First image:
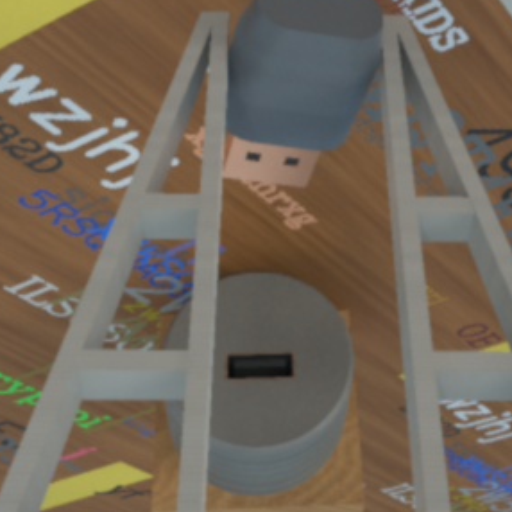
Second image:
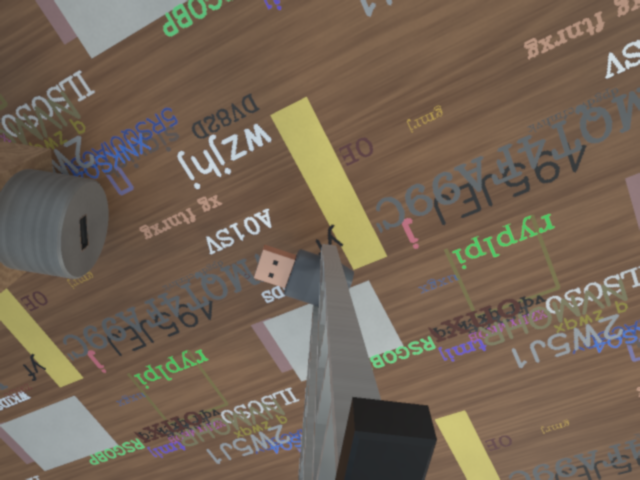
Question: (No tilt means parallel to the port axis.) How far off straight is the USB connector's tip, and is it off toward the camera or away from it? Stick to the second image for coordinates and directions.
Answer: 6°, toward the camera

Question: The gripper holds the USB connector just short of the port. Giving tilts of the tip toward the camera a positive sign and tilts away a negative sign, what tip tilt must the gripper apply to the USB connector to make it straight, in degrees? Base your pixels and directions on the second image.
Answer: -6°

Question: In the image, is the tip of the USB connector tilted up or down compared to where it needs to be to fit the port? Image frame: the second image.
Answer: up

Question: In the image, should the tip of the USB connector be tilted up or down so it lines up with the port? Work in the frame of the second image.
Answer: down

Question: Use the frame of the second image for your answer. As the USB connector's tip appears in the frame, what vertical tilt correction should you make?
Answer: Tip tilted down
